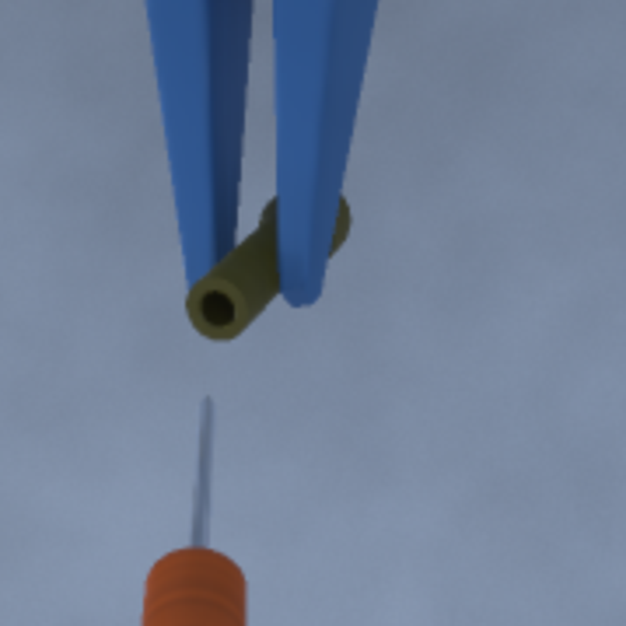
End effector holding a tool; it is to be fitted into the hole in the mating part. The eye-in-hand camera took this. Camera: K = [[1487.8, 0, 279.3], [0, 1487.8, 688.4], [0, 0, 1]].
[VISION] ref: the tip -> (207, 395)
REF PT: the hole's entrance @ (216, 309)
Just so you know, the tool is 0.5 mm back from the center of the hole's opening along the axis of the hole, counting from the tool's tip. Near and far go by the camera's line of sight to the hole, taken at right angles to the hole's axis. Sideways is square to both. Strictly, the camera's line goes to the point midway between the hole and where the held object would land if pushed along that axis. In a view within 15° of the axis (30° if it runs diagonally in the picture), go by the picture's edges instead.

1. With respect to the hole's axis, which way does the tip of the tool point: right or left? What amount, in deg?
17 degrees left

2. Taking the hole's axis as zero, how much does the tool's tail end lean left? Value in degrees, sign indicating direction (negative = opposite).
-17

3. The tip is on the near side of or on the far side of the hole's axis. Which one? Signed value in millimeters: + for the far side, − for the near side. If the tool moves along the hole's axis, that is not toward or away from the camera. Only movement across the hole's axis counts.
8.5
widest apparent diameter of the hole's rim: 38 px
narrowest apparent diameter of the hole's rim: 32 px
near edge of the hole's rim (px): (227, 298)
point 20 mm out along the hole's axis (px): (147, 376)
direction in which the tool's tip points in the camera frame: [-0.01, -0.63, 0.77]
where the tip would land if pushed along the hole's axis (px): (209, 393)
